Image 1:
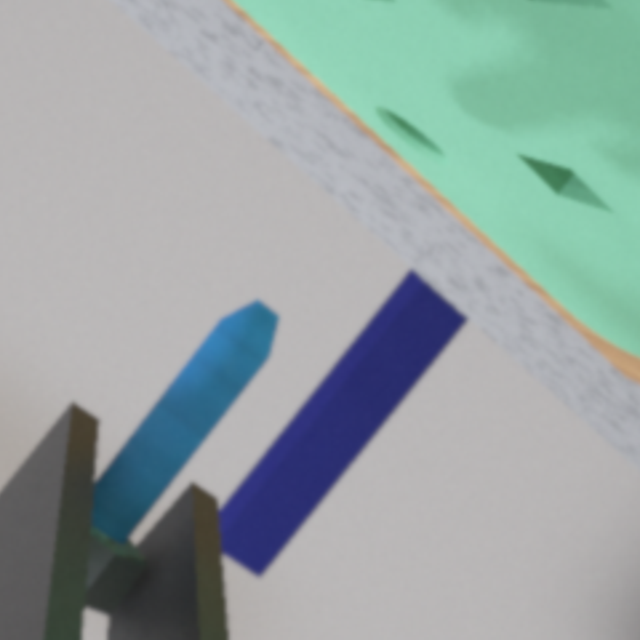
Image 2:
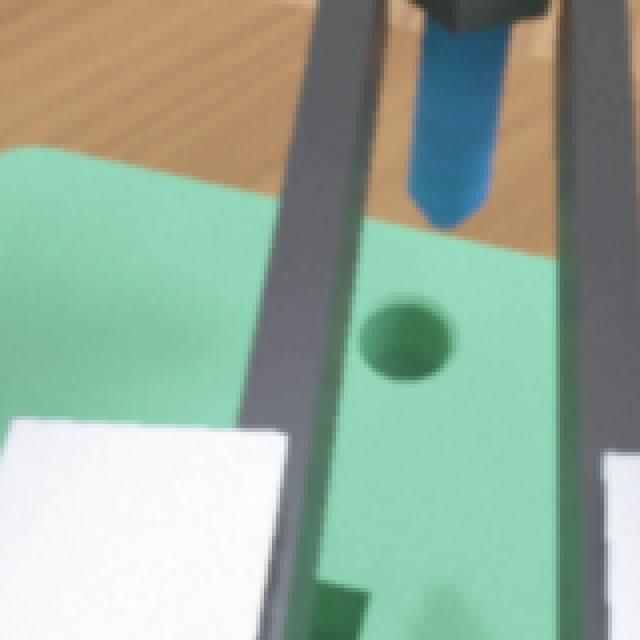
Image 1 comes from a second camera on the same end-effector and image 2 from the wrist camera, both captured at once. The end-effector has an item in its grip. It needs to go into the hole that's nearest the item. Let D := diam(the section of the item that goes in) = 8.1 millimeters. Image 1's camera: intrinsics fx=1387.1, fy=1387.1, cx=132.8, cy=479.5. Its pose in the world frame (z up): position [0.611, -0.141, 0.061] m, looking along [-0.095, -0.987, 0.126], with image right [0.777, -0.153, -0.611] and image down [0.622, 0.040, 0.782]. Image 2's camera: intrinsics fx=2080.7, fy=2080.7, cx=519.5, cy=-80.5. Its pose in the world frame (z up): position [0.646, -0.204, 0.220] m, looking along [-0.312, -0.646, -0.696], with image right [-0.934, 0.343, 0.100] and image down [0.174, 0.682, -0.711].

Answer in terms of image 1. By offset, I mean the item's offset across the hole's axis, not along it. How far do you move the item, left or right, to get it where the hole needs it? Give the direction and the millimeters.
0.9 mm right

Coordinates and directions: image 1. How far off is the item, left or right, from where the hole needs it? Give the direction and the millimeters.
0.9 mm left

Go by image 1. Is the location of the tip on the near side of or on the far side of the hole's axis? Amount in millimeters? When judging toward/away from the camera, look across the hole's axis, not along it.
near side, 5.3 mm

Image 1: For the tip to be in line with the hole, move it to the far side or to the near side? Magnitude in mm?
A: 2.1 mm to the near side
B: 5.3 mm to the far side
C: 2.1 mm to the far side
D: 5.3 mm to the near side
B

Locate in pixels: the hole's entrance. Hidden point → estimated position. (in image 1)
(411, 136)

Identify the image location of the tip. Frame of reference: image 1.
(268, 307)

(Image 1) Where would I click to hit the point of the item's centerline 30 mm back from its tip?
(125, 492)

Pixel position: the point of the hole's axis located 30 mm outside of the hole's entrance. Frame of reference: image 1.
(266, 321)

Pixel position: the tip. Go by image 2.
(444, 215)

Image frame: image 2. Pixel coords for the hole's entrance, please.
(405, 337)

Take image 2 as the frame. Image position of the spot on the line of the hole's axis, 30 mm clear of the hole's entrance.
(424, 166)

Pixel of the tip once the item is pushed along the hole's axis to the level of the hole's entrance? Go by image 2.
(424, 377)

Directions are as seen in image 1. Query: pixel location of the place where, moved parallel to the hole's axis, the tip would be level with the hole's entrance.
(411, 125)
